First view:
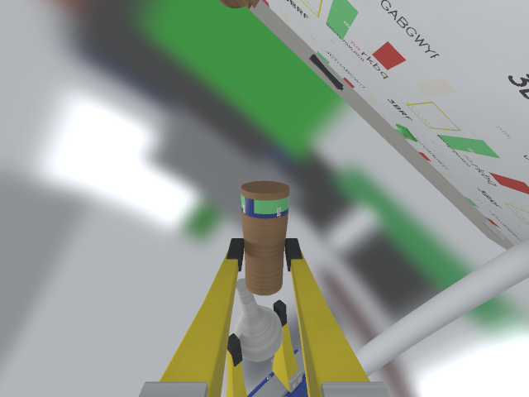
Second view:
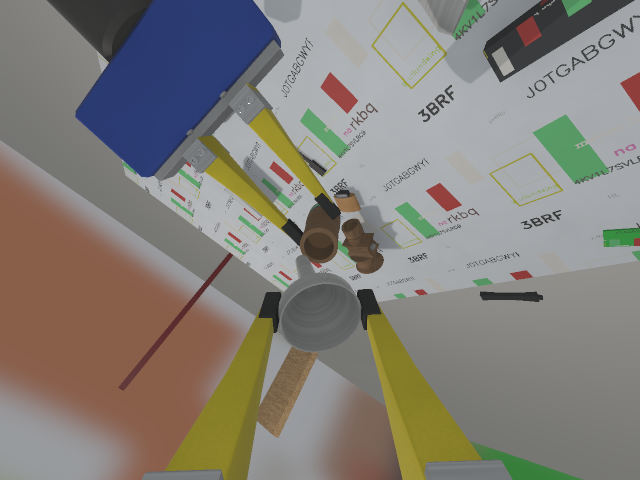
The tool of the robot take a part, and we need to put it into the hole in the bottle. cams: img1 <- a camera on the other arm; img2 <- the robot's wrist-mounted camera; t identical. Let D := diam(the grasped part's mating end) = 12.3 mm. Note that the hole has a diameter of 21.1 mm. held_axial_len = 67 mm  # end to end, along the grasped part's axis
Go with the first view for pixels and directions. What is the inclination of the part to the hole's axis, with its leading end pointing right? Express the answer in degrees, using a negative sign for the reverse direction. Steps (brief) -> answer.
Leading end at (241, 283)
50 mm back along its center line: (255, 323)
If it were straight, that would be at (242, 335)
The difference has a component of 12.9 px right
At about 1.22 px/mm, that's 12.9 / 1.22 = 10.6 mm
Its tail end leans asin(10.6 / 50) = 12° that way, so its leading end points left
Answer: -12
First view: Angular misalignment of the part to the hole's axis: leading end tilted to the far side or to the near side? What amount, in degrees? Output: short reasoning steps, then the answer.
Leading end at (241, 283)
50 mm back along its center line: (255, 323)
If it were straight, that would be at (242, 335)
The difference has a component of 9.1 px to the far side
At about 1.06 px/mm, that's 9.1 / 1.06 = 8.6 mm
Its tail end leans asin(8.6 / 50) = 10° that way, so its leading end points to the near side
Answer: 10 deg to the near side
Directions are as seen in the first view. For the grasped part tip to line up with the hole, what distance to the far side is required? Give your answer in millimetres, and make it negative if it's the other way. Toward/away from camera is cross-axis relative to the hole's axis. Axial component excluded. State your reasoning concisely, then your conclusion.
The first view: leading end at (241, 283), hole at (263, 282)
The second view: leading end at (302, 261), hole at (318, 246)
Let g be the gap along the axis, d the offset away from the first view's camera, and s the offset to the right in the first view
s ≈ -16.3 mm
In the first view it looks 0.8 mm out along the axis: 0.78 g - 0.63 d - 0.04 s = 0.8
In the second view it looks 12.6 mm out along the axis: 0.39 g + 0.62 d - 0.68 s = 12.6
Solving: g = 1.4 mm, d = 1.5 mm
Answer: -1.5
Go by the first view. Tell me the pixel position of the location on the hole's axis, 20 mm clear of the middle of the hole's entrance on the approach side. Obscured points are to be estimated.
(263, 304)
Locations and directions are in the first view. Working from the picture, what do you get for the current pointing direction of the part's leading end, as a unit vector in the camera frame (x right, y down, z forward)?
[-0.19, -0.86, -0.48]
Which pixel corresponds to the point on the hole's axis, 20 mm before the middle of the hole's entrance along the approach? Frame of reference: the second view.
(316, 258)
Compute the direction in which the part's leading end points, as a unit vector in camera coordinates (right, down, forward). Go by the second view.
[-0.21, -0.36, 0.91]
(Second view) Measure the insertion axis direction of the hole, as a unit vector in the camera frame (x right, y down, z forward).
[0.07, -0.36, 0.93]
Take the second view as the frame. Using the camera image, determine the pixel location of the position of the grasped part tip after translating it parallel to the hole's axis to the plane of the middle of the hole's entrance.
(302, 260)
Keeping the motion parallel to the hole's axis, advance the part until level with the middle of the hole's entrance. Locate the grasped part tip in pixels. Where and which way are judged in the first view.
(241, 281)
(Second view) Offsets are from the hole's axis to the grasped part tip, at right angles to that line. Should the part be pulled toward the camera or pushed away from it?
pulled
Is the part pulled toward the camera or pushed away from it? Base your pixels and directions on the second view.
pushed
